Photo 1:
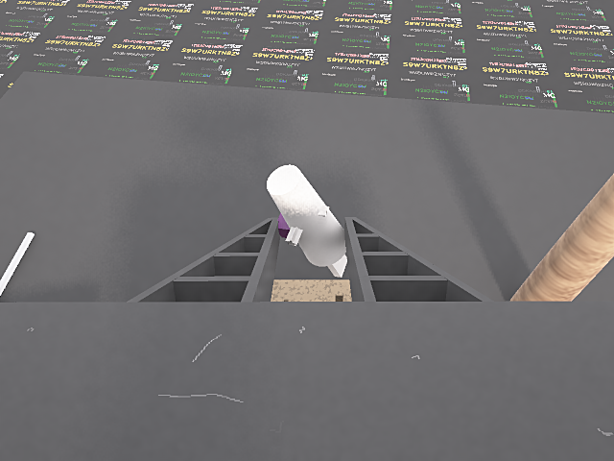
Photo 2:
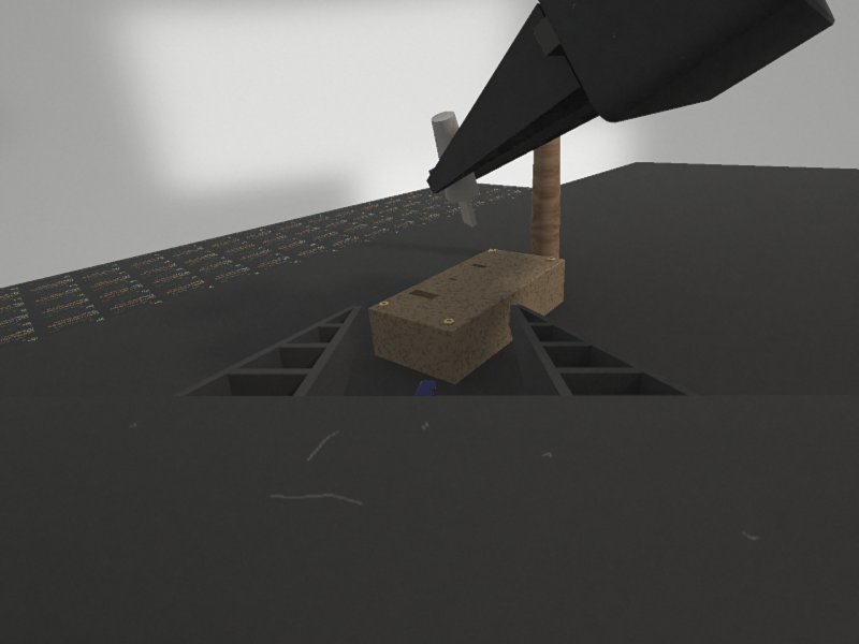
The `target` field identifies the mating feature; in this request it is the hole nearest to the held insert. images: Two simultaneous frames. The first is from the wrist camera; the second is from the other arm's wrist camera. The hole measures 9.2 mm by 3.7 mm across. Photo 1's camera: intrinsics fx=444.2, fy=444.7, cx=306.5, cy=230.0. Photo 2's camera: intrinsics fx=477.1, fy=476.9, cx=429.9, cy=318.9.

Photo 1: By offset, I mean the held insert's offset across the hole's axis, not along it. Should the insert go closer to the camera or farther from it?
Closer
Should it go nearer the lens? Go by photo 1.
Yes
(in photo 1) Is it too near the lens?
No
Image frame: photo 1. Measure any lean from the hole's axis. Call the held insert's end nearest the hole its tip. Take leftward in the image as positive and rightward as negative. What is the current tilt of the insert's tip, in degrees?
-20°
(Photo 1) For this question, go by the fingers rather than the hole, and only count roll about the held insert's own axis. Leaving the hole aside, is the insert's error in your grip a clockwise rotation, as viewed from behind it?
Yes
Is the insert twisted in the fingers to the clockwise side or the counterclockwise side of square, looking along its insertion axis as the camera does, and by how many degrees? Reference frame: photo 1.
the clockwise side, 21 degrees
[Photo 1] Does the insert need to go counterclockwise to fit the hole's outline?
Yes
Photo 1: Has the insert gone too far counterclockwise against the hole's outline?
No
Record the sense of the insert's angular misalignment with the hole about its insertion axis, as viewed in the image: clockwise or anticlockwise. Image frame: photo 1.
clockwise
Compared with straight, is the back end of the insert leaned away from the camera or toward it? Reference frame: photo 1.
Toward the camera
